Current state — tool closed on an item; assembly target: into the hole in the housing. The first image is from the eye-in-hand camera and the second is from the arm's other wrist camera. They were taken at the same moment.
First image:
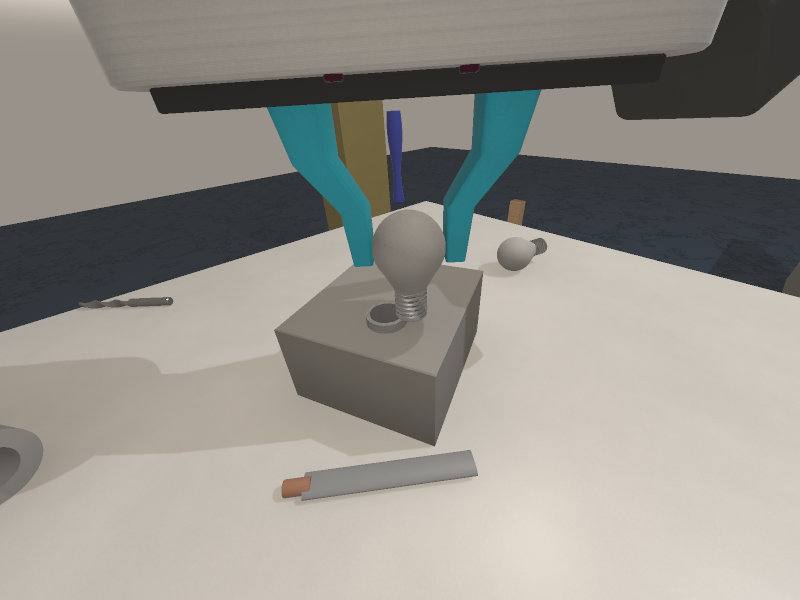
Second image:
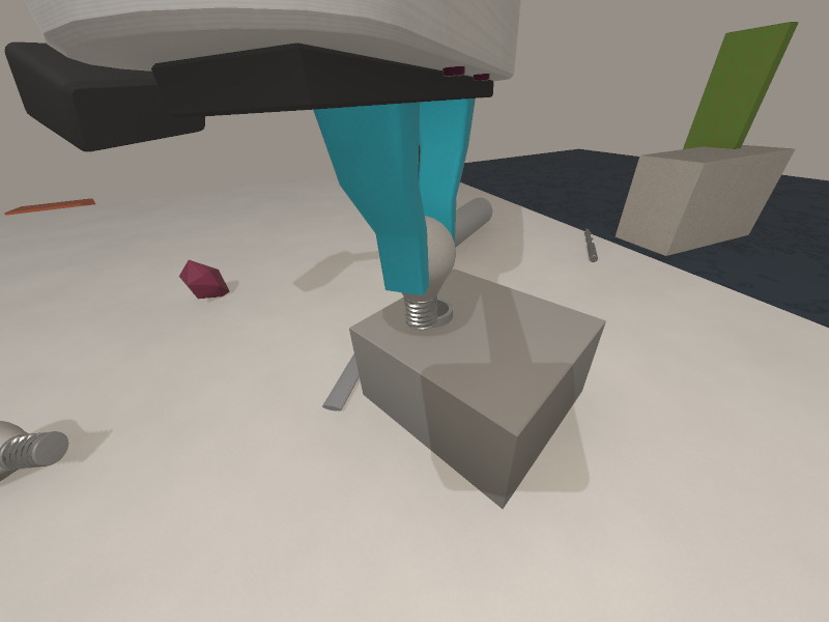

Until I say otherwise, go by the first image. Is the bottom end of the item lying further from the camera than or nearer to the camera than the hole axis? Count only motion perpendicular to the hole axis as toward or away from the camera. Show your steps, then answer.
The first image: lower end at (411, 313), hole at (386, 312)
The second image: lower end at (421, 321), hole at (432, 308)
Let g be the gap along the axis, d the offset away from the first image's camera, and s the offset to the right in the first image
s ≈ 11.0 mm
In the first image it looks -1.3 mm out along the axis: 0.81 g + 0.58 d - 0.03 s = -1.3
In the second image it looks -4.7 mm across the axis (right is positive): 0.96 d - 0.27 s = -4.7
Solving: g = 0.1 mm, d = -1.8 mm
So: nearer

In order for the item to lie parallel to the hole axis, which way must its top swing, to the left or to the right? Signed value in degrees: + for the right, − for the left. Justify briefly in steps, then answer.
Lower end at (411, 313)
30 mm back along its center line: (408, 249)
If it were straight, that would be at (408, 249)
The difference has a component of 0.0 px to the left
At about 2.6 px/mm, that's 0.0 / 2.6 = 0.0 mm
Its top leans asin(0.0 / 30) = 0° that way
So: 0

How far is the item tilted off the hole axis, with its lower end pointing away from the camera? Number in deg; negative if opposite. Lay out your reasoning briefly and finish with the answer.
If it were straight, the item would be seen about 54° from end-on
It's seen about 54° from end-on
Its top leans 54 - 54 = 0°
So: 0

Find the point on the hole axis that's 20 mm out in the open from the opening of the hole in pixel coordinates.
(382, 273)

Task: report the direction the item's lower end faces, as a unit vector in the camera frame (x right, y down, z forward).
[0.05, 0.83, 0.55]

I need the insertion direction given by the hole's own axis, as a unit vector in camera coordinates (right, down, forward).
[0.05, 0.83, 0.55]

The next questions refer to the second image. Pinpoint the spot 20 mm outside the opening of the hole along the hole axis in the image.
(431, 268)

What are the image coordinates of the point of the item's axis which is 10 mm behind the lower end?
(420, 301)

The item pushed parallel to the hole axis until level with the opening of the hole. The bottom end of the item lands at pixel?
(421, 321)

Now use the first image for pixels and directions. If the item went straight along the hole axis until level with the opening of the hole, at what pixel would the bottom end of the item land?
(411, 313)
